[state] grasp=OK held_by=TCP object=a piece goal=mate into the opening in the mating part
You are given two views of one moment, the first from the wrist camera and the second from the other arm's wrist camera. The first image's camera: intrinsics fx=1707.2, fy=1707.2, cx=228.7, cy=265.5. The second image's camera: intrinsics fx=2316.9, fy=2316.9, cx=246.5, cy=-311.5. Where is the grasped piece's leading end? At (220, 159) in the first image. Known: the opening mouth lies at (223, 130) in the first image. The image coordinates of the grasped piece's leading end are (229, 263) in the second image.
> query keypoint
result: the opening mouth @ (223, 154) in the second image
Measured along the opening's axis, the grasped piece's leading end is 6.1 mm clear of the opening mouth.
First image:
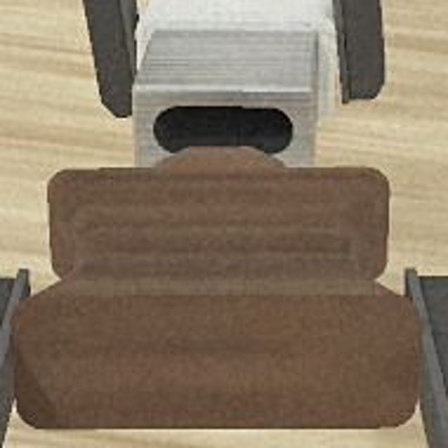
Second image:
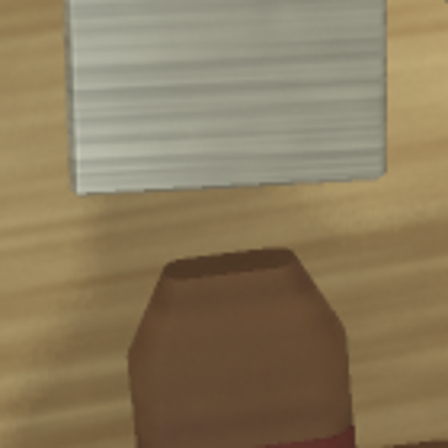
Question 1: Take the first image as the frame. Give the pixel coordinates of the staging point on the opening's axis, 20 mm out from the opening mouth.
(203, 228)
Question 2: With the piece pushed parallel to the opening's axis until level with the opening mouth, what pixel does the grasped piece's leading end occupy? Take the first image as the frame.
(225, 132)
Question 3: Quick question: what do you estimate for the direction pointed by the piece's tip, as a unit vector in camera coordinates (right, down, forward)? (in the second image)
[-0.08, -0.97, -0.24]
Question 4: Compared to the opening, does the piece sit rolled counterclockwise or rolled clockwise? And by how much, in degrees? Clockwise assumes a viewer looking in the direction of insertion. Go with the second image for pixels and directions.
0°
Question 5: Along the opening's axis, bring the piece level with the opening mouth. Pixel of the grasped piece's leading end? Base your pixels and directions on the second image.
(227, 152)
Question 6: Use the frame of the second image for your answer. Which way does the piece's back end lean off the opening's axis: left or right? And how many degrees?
right, 4°
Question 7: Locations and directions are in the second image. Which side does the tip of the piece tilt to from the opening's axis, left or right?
left
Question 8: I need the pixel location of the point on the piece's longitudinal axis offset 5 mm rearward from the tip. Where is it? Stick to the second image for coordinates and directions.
(237, 352)
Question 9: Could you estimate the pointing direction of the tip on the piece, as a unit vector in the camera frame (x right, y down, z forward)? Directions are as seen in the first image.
[0.00, -0.40, 0.92]
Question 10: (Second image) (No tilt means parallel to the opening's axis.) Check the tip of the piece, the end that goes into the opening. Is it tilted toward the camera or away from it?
Away from it
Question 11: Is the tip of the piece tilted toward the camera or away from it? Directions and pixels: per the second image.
away
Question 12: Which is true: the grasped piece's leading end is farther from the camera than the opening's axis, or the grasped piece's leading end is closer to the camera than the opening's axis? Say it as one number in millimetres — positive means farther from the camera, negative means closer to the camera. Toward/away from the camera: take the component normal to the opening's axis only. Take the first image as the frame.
0.1
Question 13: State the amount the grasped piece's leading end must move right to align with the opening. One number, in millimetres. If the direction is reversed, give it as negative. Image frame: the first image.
-0.2
